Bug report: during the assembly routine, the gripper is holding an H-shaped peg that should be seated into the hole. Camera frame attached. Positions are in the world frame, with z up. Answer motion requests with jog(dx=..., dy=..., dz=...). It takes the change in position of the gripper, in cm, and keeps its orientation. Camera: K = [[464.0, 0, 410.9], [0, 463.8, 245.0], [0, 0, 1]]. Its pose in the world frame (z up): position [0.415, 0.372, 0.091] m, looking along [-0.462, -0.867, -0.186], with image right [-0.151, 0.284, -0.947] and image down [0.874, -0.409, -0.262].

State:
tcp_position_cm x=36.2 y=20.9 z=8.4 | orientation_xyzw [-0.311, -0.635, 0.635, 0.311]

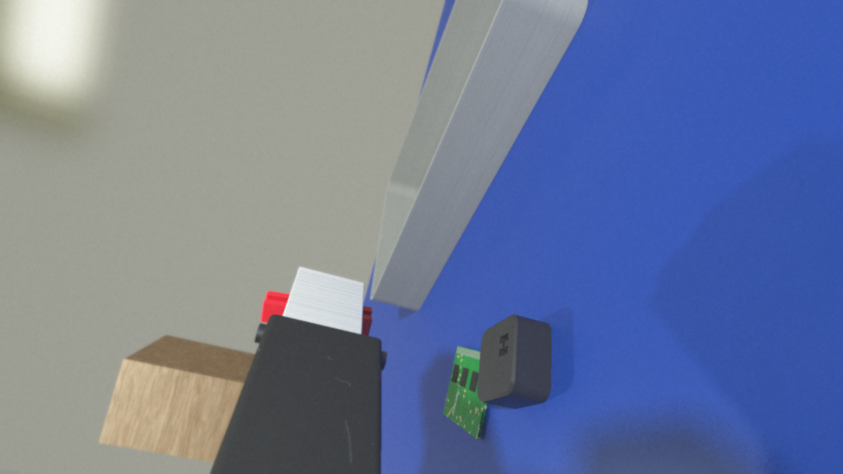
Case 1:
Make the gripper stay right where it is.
jog(dx=0.0, dy=0.0, dz=0.0)
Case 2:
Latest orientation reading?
[-0.311, -0.635, 0.635, 0.311]
